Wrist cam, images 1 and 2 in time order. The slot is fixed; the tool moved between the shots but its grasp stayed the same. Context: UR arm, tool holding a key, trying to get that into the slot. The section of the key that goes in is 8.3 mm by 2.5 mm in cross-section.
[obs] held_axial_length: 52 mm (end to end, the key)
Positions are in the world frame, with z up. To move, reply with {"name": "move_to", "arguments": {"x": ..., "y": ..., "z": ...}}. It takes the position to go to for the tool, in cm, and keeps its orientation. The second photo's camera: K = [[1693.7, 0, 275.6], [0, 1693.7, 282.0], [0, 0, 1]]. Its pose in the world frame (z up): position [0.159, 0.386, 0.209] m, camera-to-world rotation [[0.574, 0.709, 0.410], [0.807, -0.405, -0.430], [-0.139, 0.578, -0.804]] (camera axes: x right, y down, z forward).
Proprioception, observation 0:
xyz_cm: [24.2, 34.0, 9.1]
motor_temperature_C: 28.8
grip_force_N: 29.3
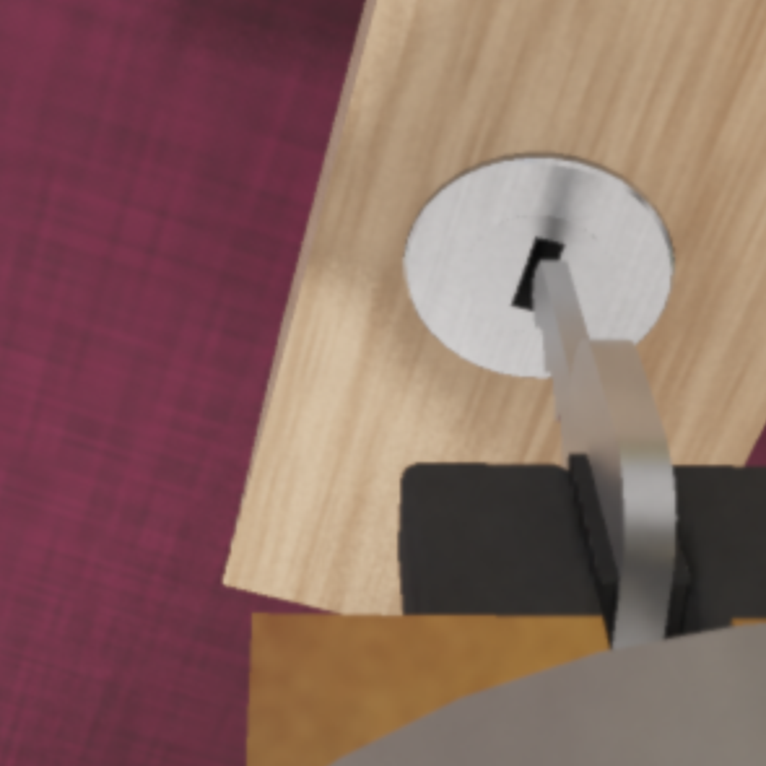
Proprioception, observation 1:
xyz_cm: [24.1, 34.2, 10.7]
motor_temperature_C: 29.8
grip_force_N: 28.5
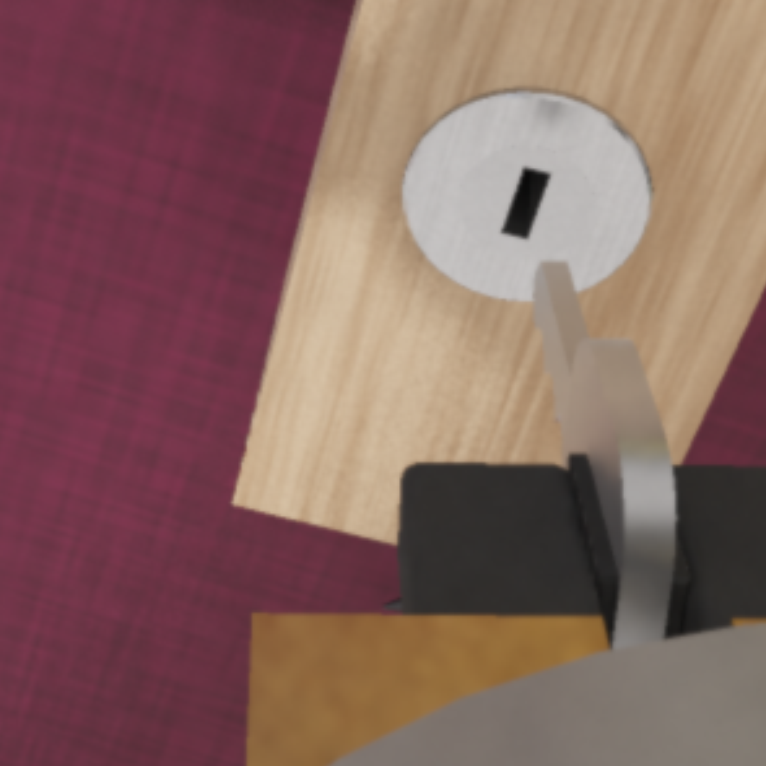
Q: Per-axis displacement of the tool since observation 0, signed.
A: [-0.1, 0.2, 1.6]

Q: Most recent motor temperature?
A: 29.8 C
